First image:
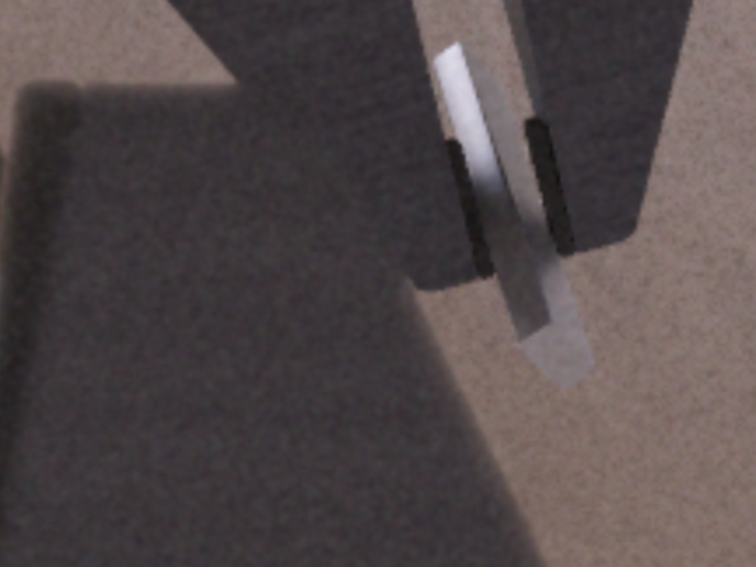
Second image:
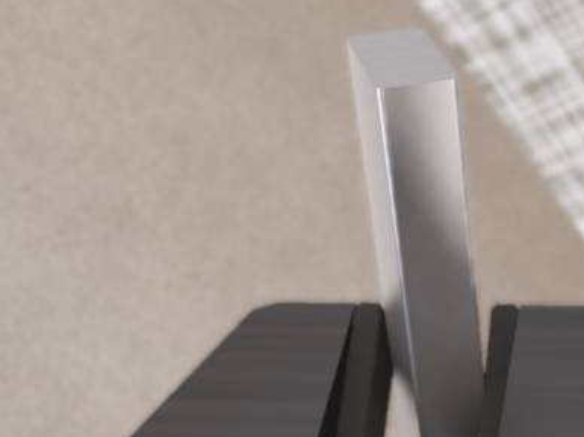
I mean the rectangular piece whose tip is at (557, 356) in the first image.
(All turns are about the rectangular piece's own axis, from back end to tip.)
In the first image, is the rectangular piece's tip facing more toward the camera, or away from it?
toward

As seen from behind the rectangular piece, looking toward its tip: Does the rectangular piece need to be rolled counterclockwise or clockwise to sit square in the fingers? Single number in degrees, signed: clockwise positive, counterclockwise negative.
-25

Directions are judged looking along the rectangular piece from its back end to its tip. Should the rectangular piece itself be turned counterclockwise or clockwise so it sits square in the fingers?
counterclockwise

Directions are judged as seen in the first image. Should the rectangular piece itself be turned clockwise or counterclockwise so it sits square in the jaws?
clockwise

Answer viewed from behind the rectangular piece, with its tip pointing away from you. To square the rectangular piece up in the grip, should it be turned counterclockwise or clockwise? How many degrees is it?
counterclockwise, 25°
